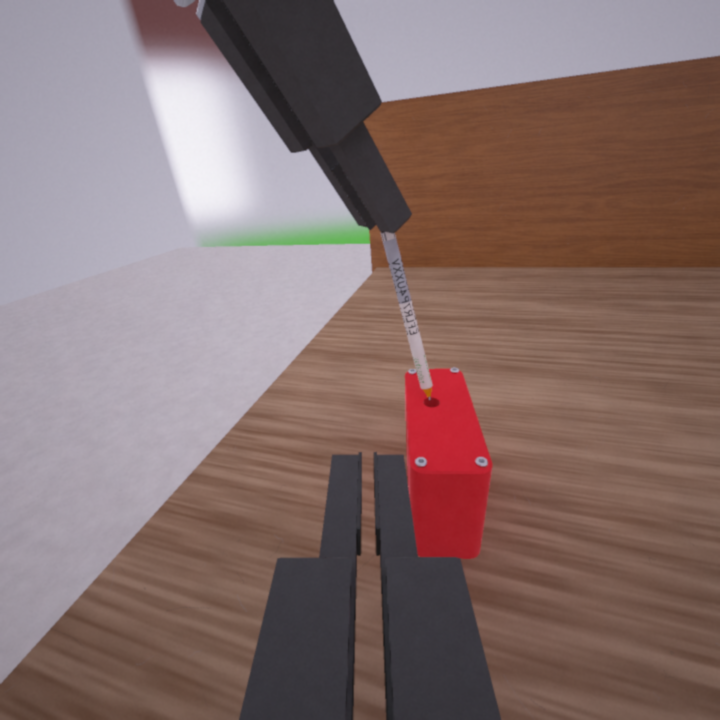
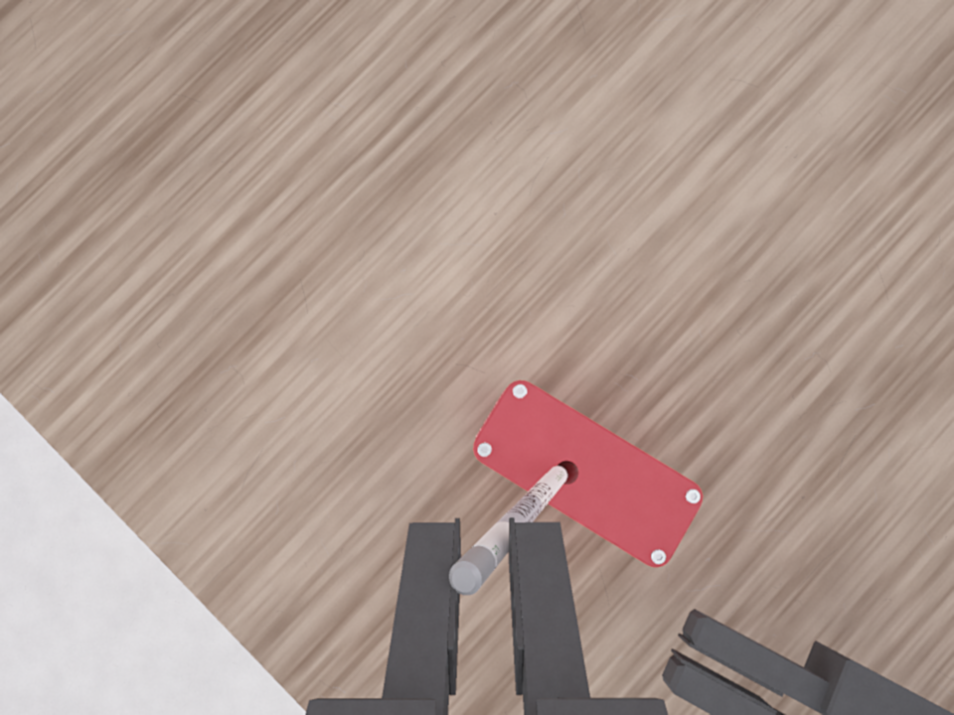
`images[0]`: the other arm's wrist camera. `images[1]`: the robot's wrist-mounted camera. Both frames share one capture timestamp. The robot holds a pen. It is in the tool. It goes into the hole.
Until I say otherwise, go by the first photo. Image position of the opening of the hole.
x=431, y=402
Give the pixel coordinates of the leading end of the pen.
x=430, y=399
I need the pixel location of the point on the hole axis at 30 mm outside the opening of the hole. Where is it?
x=432, y=359
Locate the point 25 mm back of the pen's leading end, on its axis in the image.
x=420, y=362
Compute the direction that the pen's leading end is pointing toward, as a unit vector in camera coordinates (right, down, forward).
[0.28, 0.92, 0.28]
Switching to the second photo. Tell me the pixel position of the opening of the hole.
x=566, y=472
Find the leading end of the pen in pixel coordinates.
x=561, y=471
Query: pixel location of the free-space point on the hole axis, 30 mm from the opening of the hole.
x=578, y=480
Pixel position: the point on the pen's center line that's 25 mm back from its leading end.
x=551, y=482
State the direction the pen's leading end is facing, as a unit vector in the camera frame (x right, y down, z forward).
[0.29, 0.01, 0.96]
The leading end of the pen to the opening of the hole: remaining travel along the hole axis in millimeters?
0.4 mm
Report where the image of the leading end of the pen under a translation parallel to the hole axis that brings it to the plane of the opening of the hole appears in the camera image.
x=561, y=471
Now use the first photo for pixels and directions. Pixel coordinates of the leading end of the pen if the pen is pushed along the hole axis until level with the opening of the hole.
x=430, y=400
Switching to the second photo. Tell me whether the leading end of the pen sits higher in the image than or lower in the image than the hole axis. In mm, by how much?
0.5 mm higher
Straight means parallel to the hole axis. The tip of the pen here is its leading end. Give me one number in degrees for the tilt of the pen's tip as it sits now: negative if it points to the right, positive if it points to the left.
-16°
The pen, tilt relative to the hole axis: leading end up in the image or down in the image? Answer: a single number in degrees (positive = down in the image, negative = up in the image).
-5
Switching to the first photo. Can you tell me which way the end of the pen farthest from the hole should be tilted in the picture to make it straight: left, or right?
Right
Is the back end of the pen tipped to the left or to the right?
left
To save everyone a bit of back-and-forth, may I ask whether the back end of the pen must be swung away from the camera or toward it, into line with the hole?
Toward
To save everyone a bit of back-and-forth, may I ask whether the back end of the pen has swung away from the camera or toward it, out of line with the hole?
Away
